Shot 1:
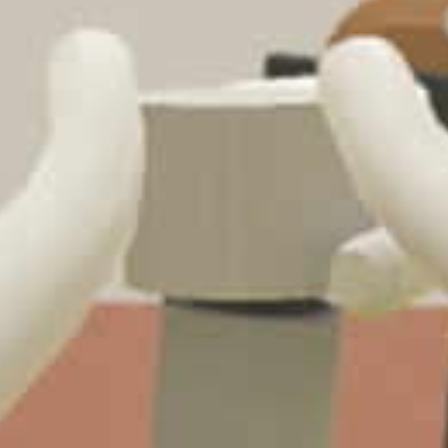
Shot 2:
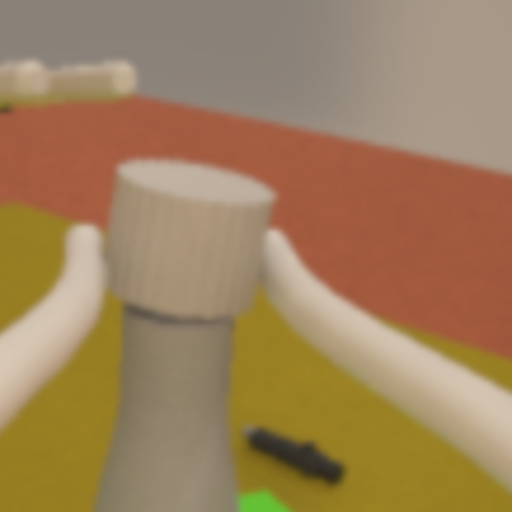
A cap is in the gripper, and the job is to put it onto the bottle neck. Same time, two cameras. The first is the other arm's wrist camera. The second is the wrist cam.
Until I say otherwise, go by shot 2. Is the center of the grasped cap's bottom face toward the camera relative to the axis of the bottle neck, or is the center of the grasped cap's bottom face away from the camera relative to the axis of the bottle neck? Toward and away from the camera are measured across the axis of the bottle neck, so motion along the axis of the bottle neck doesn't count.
away
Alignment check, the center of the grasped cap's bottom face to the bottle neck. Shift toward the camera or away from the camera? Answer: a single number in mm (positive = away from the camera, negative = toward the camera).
-1.6
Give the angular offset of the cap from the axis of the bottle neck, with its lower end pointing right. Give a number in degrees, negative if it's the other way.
-6
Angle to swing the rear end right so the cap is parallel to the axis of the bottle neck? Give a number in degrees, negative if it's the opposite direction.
-6
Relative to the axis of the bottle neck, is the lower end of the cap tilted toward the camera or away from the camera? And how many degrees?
0°
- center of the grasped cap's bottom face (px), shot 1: (251, 281)
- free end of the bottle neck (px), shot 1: (252, 300)
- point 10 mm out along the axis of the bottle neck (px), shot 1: (262, 191)
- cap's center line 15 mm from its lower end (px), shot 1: (248, 113)
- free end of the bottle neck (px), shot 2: (179, 306)
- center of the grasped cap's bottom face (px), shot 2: (177, 289)
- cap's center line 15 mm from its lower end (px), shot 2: (194, 191)
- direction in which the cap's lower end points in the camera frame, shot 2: [-0.15, 0.94, 0.30]
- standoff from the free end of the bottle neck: 2.1 mm
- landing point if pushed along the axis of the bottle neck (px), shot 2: (176, 303)
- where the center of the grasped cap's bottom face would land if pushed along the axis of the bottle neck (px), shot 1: (249, 303)
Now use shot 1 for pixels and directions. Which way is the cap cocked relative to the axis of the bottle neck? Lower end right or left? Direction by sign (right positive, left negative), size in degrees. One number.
6
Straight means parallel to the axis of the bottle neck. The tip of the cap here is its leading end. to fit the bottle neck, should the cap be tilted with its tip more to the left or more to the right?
left
